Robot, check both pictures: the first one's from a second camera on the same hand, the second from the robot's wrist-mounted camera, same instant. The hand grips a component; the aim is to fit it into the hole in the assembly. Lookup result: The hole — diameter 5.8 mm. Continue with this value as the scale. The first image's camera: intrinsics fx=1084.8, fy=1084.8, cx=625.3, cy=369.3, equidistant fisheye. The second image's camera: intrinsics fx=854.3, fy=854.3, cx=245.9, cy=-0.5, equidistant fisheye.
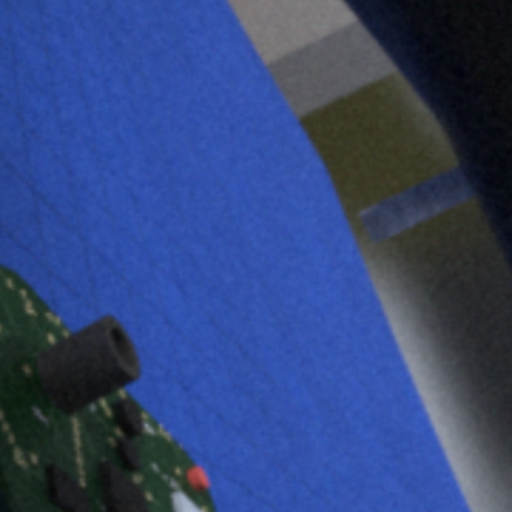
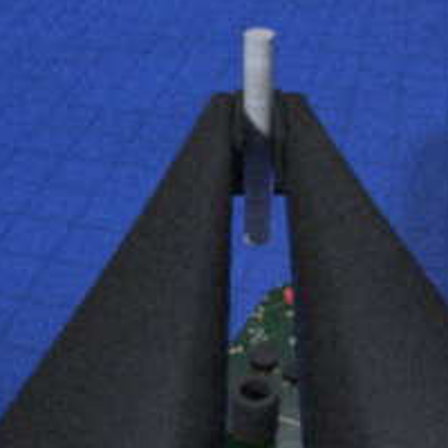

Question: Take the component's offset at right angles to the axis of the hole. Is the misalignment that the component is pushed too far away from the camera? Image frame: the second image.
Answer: Yes
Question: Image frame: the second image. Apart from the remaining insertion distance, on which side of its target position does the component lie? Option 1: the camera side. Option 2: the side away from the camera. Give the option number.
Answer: 2
